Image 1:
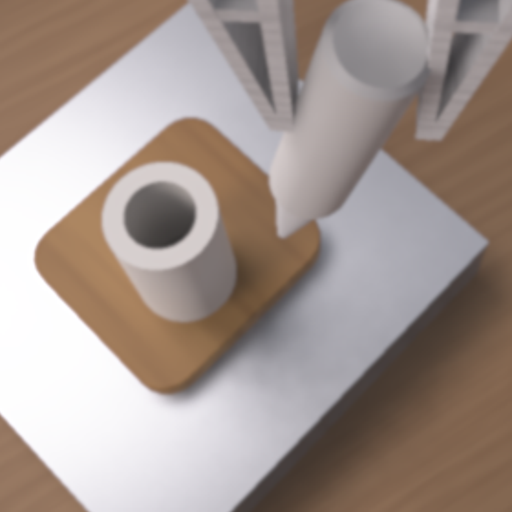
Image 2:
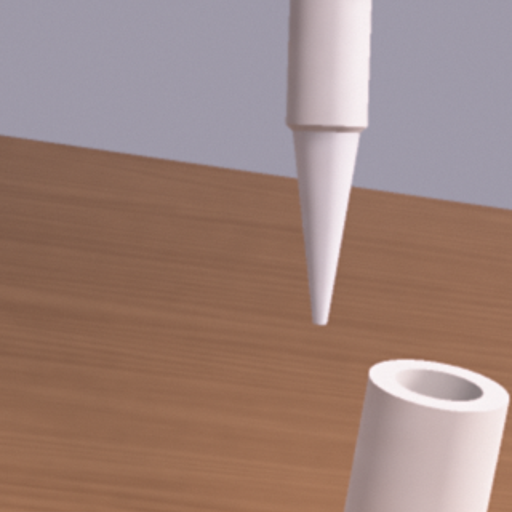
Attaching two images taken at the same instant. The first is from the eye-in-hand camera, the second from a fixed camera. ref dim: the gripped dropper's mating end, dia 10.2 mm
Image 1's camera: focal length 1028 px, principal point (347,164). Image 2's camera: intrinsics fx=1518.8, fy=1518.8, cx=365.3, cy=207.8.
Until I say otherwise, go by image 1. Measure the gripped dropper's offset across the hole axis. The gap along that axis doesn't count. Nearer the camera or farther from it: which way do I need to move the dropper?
Farther from it.
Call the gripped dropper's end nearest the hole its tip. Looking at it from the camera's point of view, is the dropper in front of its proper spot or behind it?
front
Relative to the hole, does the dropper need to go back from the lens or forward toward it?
Back from the lens, 11 mm.
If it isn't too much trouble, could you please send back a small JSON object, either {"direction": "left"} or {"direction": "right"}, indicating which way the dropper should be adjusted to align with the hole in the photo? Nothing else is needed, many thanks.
{"direction": "left"}
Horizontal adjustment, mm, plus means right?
-20 mm
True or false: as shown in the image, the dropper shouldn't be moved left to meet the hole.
False
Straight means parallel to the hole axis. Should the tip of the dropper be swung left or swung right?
It should be swung right.
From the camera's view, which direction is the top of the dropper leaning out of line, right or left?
Right
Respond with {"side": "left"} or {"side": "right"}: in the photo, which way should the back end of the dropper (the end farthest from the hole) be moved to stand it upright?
{"side": "left"}
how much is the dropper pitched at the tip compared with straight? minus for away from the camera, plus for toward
-9°
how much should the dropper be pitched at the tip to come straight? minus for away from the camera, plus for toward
+9°
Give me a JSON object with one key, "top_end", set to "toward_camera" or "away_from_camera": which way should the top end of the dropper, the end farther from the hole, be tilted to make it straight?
{"top_end": "away_from_camera"}
